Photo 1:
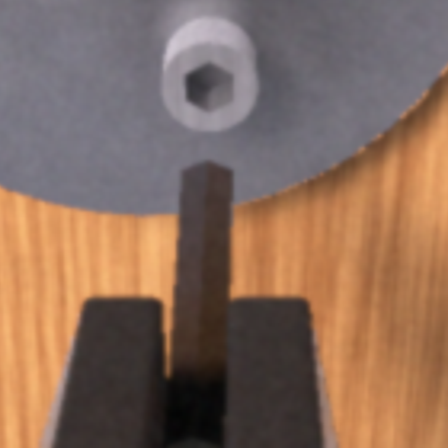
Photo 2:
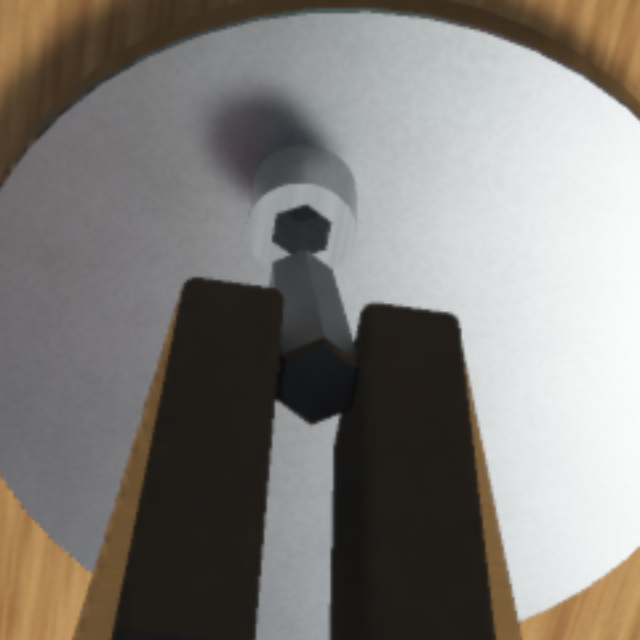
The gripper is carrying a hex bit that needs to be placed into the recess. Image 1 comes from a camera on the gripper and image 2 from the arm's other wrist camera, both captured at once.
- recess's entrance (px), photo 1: (209,87)
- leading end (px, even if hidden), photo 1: (208,177)
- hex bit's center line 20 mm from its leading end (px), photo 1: (201,321)
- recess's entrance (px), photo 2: (301,231)
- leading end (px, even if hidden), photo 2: (300,281)
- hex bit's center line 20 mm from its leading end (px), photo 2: (308,332)
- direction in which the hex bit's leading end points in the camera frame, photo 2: [-0.08, -0.14, 0.99]
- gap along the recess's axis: 17 mm
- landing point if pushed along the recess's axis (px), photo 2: (305,199)
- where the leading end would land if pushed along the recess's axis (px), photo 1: (210,118)
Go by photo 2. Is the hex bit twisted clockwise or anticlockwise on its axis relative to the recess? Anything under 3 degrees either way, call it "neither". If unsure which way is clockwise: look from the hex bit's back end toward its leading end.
neither
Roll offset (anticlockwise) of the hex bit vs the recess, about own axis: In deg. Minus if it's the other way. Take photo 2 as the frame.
1
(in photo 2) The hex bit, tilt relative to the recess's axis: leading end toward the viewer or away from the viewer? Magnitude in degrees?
20 degrees away
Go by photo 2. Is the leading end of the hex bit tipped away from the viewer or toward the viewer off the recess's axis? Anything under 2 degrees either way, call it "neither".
away
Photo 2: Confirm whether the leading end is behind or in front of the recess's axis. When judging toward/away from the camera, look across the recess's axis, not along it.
in front
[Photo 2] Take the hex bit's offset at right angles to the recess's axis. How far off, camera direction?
4 mm too close to the camera.
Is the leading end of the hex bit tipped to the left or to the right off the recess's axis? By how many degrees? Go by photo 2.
3 degrees left
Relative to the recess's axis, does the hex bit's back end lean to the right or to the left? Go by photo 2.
right
